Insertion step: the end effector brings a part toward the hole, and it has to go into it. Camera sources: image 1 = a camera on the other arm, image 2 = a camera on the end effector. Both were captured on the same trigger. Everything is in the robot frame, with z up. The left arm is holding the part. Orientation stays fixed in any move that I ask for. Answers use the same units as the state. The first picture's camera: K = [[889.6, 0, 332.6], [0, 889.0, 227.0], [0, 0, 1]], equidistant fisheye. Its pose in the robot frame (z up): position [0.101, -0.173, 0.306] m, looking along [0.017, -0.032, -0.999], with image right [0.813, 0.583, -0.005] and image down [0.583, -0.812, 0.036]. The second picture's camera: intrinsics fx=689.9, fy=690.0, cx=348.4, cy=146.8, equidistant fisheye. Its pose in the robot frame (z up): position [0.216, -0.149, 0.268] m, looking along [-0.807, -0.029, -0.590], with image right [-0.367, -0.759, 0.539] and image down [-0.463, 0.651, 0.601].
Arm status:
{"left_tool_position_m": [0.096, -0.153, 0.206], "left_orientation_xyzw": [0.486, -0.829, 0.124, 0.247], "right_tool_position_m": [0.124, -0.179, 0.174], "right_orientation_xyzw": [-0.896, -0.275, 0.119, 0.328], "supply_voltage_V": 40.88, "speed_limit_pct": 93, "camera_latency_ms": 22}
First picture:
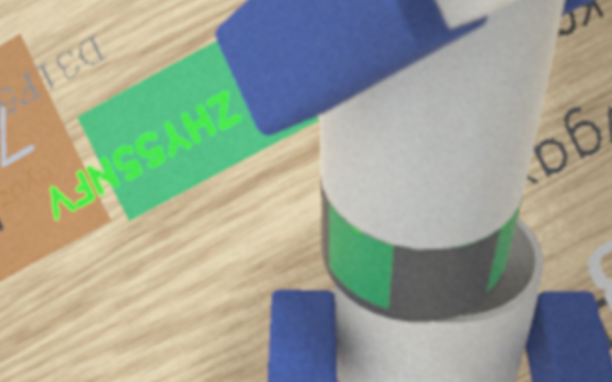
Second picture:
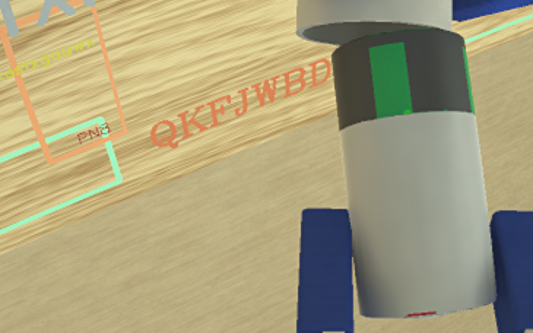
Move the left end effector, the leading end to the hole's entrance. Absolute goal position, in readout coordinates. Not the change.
[0.099, -0.151, 0.203]
